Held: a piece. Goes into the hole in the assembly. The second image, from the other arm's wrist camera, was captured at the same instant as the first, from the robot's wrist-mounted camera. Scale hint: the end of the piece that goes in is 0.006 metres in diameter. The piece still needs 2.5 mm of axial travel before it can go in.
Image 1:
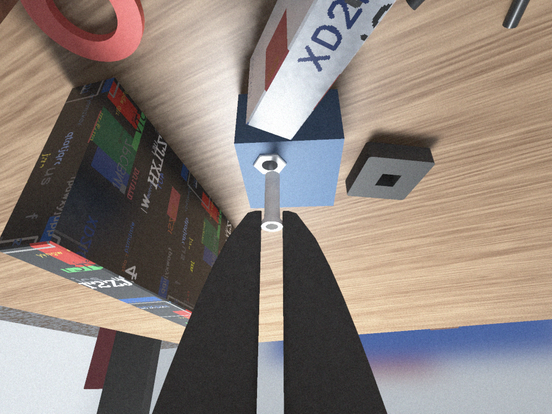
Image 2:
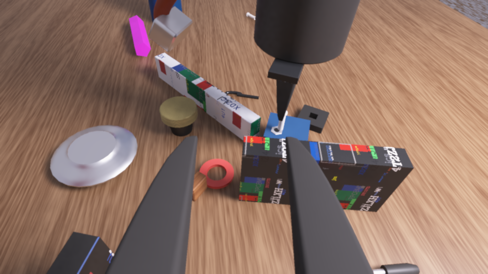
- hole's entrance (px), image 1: (269, 165)
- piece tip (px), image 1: (272, 175)
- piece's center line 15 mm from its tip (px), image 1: (272, 206)
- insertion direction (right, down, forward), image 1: [0.00, -0.86, 0.51]
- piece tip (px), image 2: (280, 128)
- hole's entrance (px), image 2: (276, 130)
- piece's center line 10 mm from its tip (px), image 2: (281, 121)
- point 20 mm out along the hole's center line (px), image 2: (279, 116)
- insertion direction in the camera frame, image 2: [-0.05, 0.69, 0.72]
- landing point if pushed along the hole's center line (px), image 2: (279, 130)
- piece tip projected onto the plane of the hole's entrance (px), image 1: (272, 170)
